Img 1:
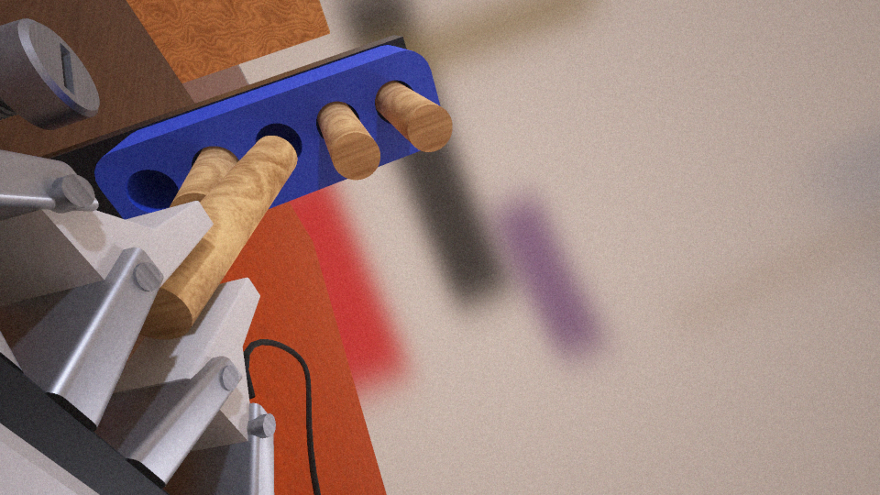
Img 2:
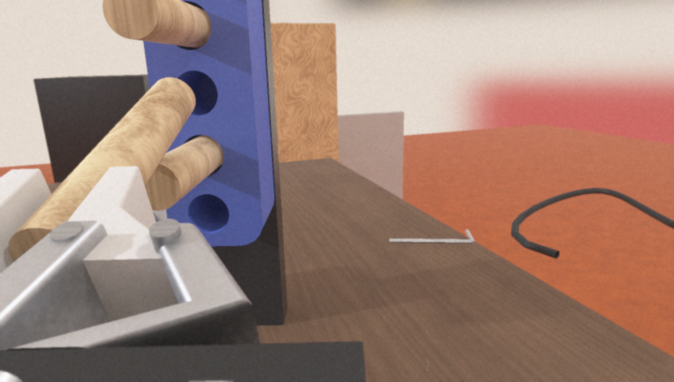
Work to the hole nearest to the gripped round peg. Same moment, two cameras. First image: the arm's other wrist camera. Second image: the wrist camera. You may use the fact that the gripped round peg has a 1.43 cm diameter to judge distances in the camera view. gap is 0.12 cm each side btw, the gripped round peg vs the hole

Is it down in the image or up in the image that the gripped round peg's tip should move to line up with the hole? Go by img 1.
down

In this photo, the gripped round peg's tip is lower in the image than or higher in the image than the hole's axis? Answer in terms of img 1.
higher

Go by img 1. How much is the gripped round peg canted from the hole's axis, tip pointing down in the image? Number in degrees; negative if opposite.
-5

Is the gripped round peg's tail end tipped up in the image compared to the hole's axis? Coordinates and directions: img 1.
no

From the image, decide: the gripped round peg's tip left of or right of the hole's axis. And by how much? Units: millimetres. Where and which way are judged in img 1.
left, 0.8 mm

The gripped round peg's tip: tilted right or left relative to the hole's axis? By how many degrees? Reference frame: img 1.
right, 17°

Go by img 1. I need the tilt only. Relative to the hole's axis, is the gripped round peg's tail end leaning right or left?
left
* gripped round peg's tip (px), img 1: [275, 156]
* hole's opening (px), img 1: [279, 145]
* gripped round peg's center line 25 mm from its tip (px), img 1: [250, 188]
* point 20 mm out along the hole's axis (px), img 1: [279, 160]
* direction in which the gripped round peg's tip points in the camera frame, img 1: [-0.01, -0.56, 0.83]
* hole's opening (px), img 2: [195, 93]
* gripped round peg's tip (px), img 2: [173, 98]
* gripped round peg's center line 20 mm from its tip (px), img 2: [153, 123]
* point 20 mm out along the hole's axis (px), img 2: [176, 97]
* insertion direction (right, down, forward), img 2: [0.00, -0.27, 0.96]
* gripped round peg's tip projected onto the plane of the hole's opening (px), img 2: [191, 94]
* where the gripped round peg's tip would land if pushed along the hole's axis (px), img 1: [276, 142]
